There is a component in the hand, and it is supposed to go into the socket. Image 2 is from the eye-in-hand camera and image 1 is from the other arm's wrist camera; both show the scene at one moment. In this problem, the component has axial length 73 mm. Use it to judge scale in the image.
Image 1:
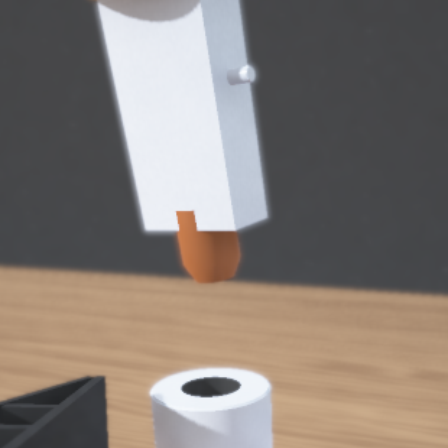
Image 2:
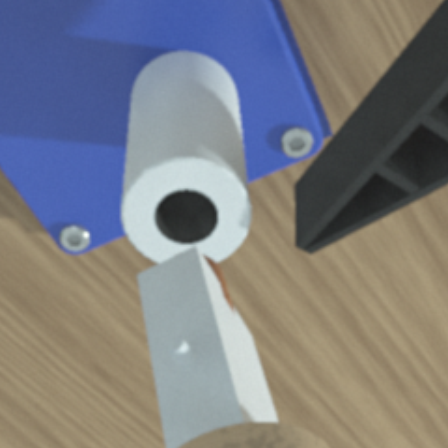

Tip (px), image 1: [215, 277]
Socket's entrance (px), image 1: [211, 386]
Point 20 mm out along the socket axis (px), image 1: [204, 274]
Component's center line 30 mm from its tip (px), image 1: [180, 75]
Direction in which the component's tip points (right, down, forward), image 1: [0.12, 0.91, 0.41]
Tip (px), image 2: [187, 269]
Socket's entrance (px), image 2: [186, 217]
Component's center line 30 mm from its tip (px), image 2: [224, 418]
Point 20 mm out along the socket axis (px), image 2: [187, 292]
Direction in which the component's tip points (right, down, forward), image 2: [-0.19, -0.67, 0.71]
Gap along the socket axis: 20.1 mm
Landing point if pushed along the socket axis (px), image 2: [186, 195]
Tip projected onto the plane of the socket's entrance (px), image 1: [221, 393]
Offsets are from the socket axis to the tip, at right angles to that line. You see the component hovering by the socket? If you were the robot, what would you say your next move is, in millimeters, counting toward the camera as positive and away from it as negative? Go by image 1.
-3.8 mm
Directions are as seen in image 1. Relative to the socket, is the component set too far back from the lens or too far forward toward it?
Too far forward toward the lens, 3.8 mm.
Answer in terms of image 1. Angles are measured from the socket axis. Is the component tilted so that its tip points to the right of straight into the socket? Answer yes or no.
yes
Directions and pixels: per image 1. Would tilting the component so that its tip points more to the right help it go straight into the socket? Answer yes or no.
no
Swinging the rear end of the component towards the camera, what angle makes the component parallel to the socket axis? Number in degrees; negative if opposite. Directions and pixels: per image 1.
-4
